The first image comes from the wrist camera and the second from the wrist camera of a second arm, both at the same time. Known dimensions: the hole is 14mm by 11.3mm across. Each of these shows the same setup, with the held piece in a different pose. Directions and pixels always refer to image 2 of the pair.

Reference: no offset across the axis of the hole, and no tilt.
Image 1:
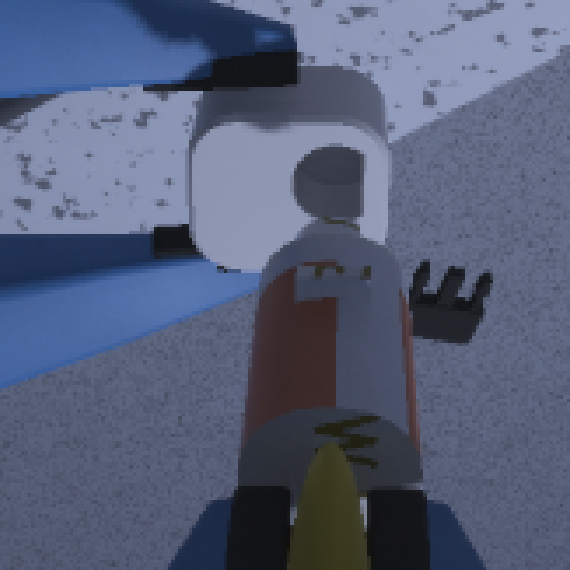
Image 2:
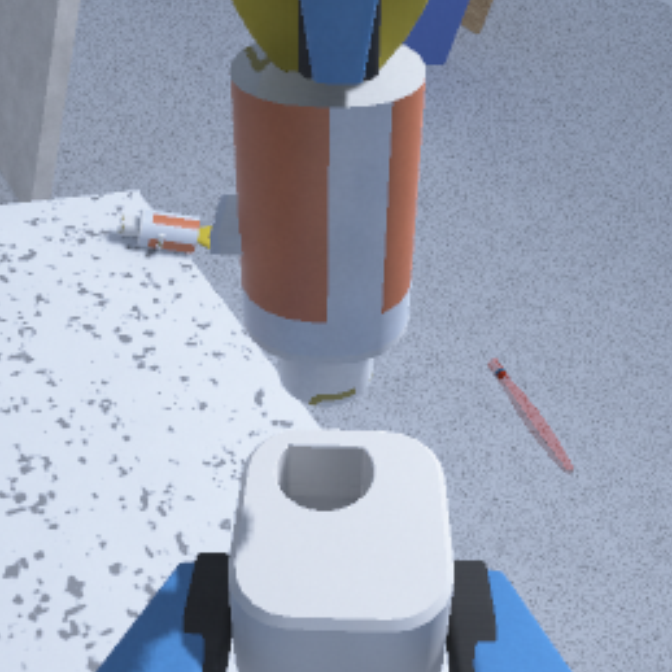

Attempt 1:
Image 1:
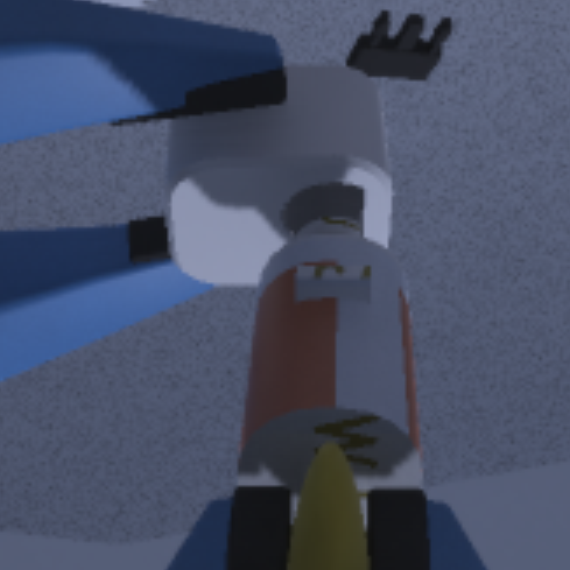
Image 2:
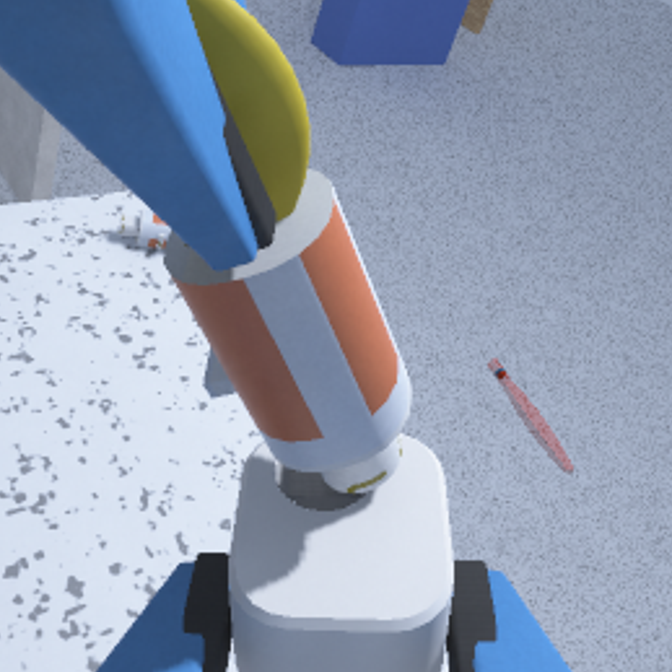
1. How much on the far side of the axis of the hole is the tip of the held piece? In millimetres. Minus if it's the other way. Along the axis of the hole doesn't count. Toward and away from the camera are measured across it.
0.3
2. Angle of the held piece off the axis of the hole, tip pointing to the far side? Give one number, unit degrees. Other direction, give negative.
4
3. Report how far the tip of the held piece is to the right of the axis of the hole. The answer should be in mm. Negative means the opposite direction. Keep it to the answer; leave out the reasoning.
5.2
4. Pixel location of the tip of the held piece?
(361, 457)
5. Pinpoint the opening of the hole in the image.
(324, 469)
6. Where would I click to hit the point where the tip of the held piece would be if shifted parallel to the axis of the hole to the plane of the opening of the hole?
(361, 469)
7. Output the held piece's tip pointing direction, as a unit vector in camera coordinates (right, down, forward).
[0.31, 0.78, 0.54]
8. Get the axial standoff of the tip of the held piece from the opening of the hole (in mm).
2.3

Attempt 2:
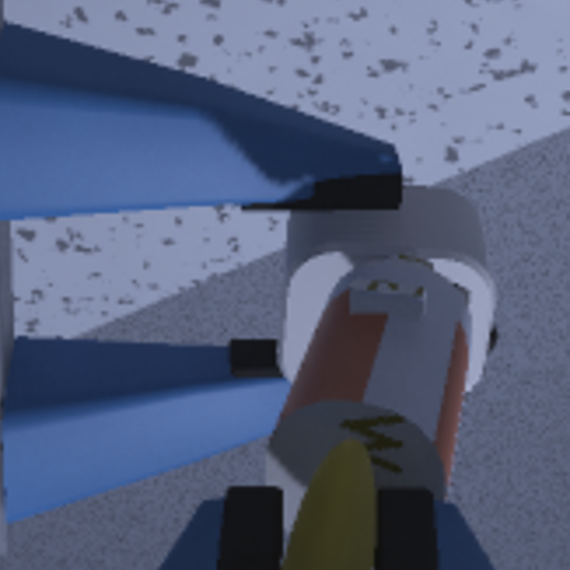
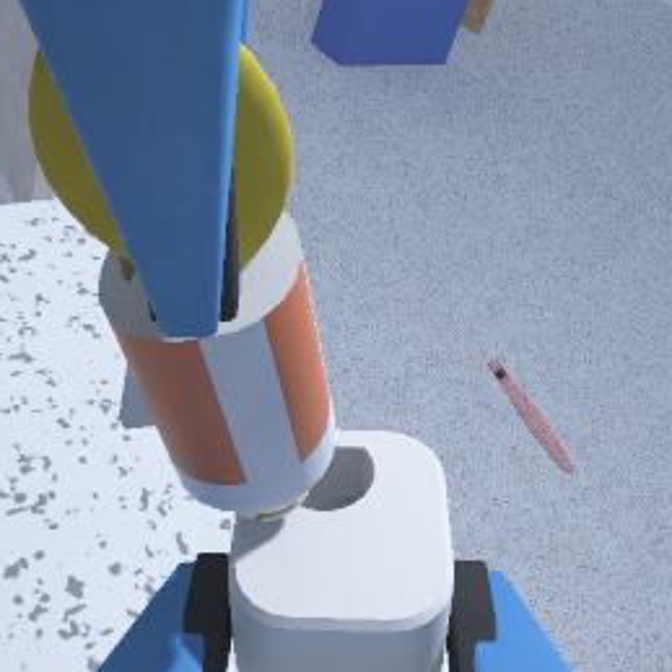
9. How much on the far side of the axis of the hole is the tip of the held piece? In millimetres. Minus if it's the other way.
-4.5
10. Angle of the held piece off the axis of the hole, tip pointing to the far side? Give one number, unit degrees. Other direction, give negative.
11
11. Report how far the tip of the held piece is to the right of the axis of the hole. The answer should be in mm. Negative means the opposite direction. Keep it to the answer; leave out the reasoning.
-7.8
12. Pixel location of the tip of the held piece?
(268, 480)
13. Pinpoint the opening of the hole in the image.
(324, 469)
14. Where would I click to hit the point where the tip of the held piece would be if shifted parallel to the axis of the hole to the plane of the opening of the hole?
(269, 497)
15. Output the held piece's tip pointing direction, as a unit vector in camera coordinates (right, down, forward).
[0.10, 0.73, 0.67]
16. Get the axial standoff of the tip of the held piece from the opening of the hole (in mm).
3.4
